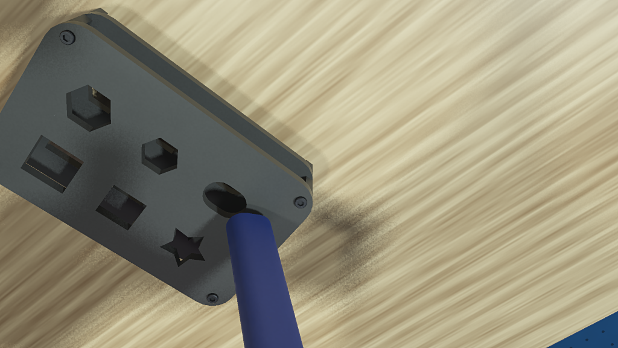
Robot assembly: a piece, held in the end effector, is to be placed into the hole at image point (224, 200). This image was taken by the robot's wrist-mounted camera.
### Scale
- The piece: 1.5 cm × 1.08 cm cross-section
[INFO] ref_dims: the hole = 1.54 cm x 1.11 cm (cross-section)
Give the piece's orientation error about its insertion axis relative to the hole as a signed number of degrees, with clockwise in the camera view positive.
-19°
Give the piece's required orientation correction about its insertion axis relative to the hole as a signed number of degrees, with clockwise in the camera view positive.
19°
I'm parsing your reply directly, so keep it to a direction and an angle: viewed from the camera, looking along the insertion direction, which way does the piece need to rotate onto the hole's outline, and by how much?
clockwise 19°
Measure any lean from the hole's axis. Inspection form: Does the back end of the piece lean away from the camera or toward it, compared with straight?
The back end leans 5° away from the camera.
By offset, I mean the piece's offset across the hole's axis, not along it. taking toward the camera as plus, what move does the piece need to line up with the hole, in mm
+4 mm
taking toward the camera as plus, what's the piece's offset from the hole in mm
-4 mm
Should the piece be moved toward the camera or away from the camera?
toward the camera
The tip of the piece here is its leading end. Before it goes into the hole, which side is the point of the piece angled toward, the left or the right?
It's angled toward the left.
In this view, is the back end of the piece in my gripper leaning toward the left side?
No
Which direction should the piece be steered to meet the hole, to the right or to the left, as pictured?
It should be steered to the left.
